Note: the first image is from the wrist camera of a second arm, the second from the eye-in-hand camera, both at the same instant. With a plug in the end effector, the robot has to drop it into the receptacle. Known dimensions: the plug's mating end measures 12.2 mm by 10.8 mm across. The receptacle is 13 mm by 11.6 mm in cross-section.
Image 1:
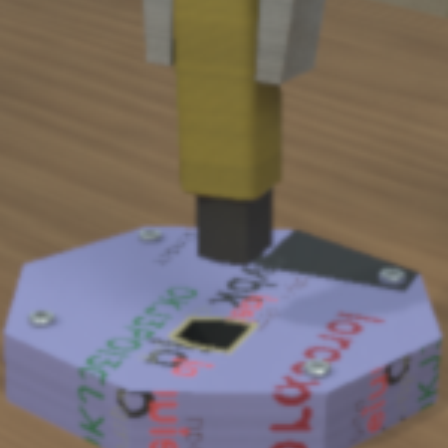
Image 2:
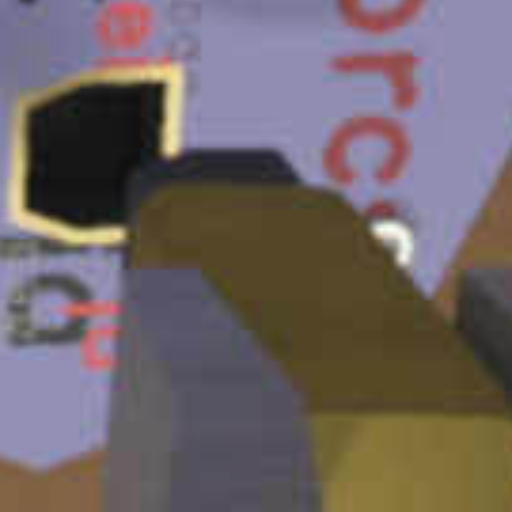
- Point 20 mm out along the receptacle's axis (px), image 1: (213, 234)
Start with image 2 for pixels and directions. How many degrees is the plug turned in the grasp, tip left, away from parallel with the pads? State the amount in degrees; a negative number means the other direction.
-3.6
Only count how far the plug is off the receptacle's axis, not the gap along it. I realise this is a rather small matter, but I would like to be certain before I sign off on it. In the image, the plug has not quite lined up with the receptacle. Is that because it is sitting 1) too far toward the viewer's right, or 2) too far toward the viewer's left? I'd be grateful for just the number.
1
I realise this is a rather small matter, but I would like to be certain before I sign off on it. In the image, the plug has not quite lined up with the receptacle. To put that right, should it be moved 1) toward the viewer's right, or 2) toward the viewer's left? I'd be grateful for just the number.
2
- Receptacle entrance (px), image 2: (94, 157)
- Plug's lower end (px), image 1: (233, 253)
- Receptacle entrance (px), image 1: (211, 332)
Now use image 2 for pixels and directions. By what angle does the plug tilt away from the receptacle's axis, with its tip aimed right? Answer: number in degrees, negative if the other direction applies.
2.9
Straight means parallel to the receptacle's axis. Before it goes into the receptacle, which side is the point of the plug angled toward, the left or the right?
It's angled toward the right.
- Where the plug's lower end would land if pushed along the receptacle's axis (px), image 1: (232, 335)
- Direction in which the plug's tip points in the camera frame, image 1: [-0.02, 0.92, 0.39]
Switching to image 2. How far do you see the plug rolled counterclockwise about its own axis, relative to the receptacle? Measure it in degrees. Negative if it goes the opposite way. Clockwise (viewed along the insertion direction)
-2.6
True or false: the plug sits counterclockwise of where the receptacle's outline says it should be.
False.
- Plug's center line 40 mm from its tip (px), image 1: (228, 39)
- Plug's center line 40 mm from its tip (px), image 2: (336, 451)
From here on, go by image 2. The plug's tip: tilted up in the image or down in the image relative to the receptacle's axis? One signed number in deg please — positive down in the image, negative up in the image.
-0.1
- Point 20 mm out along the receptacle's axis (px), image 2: (153, 242)
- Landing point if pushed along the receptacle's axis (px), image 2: (142, 151)
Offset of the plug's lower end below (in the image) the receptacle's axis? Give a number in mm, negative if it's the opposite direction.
-0.5
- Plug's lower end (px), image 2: (196, 222)
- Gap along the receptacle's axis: 16.8 mm
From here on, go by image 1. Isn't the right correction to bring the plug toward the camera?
No
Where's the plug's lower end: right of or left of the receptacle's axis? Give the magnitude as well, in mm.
Right, 3.8 mm
